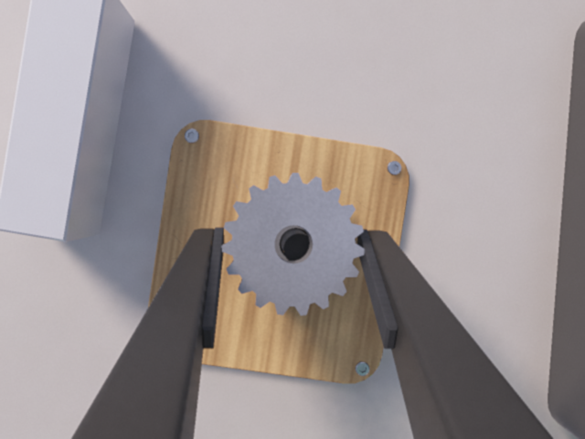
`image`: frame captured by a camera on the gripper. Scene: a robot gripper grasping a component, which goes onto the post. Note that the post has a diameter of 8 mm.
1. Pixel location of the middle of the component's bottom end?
(291, 243)
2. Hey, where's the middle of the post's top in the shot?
(299, 249)
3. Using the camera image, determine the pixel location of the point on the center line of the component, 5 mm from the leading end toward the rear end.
(292, 243)
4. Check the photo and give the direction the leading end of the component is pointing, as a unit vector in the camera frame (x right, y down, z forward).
[-0.06, 0.00, 1.00]
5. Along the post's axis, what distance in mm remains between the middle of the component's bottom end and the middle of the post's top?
Unclear when looking along the axis: probably 0 to 14 mm. A side view would settle it.
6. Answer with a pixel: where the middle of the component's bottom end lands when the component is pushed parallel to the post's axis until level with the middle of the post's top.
(291, 242)
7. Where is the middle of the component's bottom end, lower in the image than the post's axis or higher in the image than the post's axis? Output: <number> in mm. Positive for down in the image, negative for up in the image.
-1.6
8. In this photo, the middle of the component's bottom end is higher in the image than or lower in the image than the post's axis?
higher
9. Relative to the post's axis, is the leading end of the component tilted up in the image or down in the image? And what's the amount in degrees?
2.2° down
